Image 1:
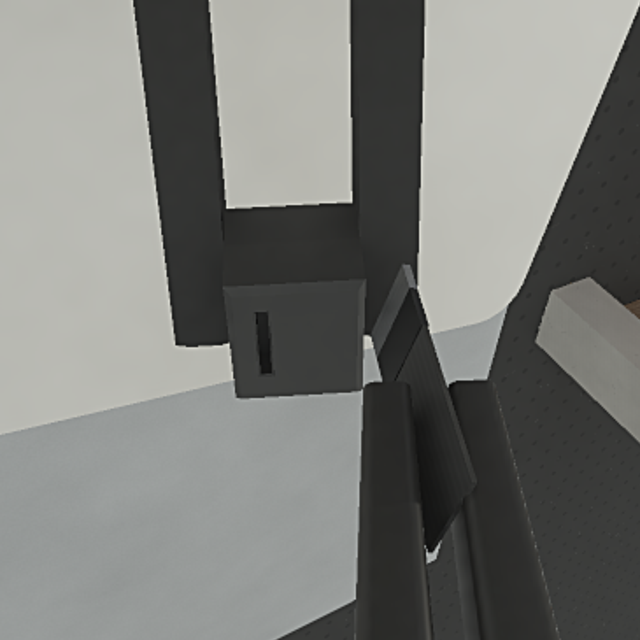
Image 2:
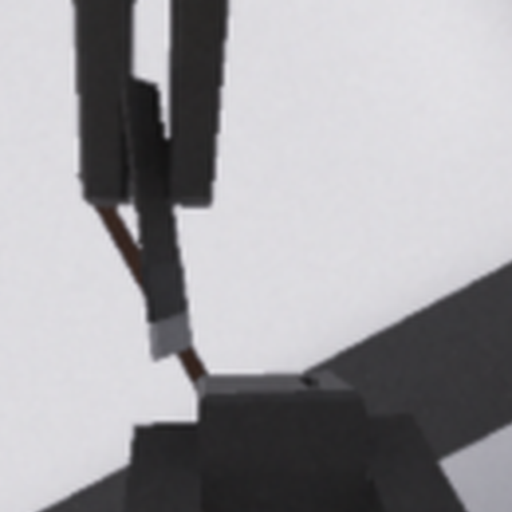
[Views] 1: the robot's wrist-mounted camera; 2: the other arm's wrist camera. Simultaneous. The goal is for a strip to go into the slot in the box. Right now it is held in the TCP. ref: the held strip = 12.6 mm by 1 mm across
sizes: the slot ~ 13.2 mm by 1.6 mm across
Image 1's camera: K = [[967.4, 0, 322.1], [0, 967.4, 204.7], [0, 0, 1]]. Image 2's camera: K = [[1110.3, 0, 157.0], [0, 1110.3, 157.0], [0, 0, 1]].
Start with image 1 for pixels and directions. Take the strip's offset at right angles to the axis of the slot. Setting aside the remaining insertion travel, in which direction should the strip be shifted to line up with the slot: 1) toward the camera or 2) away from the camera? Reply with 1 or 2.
2

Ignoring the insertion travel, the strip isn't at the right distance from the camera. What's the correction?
Move it farther from the camera.

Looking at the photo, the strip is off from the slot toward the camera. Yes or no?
Yes

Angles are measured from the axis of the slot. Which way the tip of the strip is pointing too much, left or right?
It points too much to the left.

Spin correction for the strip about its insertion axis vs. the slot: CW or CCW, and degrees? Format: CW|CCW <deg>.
CCW 17

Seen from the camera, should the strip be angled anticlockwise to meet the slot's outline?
Yes

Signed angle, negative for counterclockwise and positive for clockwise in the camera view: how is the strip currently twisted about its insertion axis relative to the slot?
17°

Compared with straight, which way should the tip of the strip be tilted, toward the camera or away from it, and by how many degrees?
Toward the camera, 2°

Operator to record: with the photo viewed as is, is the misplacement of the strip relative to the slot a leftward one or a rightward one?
Rightward

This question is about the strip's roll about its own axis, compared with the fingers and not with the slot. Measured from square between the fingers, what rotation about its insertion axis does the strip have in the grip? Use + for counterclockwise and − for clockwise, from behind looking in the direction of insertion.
-17°

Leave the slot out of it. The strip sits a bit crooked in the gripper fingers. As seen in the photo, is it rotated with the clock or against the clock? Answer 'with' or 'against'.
with

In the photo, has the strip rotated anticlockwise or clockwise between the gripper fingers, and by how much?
It has rotated 17° clockwise between the fingers.
